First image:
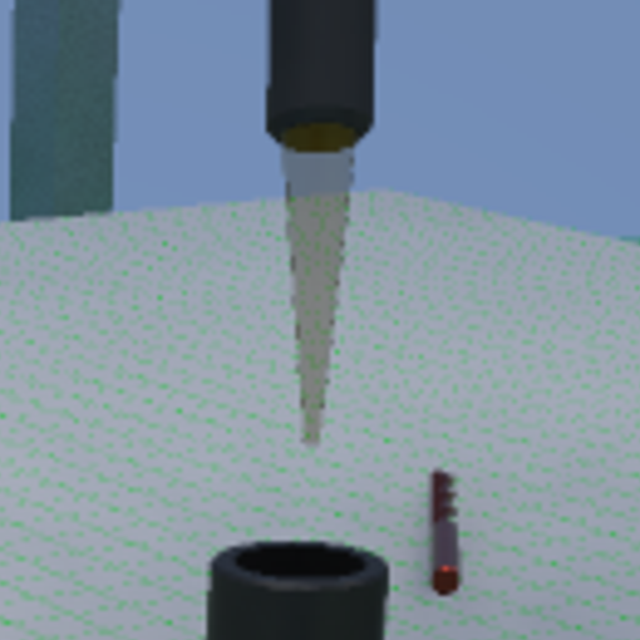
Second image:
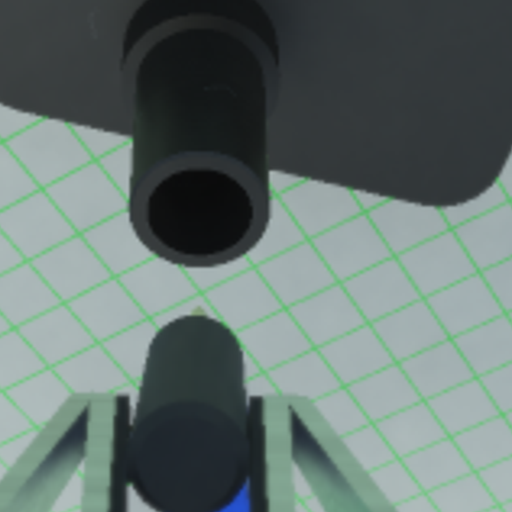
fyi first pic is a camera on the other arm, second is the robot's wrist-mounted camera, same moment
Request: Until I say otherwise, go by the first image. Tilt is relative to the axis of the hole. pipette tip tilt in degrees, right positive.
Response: 2
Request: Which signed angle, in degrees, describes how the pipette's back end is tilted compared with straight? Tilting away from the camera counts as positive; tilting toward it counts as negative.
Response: +28°
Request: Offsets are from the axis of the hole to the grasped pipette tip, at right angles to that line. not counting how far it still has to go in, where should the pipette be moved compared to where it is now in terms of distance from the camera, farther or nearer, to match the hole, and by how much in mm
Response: farther, 5.4 mm
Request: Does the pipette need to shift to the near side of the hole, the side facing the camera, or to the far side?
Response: far
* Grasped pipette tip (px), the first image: [311, 443]
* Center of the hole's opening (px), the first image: [299, 561]
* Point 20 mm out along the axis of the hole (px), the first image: [314, 343]
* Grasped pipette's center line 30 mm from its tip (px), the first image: [319, 114]
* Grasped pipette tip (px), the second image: [198, 312]
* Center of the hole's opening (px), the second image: [199, 213]
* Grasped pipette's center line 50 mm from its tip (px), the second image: [191, 412]
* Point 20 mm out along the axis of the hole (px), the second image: [198, 317]
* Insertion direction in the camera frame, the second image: [0.00, -0.69, 0.73]
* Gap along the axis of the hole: 12.1 mm
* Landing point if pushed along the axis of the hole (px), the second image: [199, 250]
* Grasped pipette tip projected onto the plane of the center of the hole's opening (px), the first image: [302, 576]
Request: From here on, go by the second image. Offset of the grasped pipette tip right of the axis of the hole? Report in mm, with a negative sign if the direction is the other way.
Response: 0.0
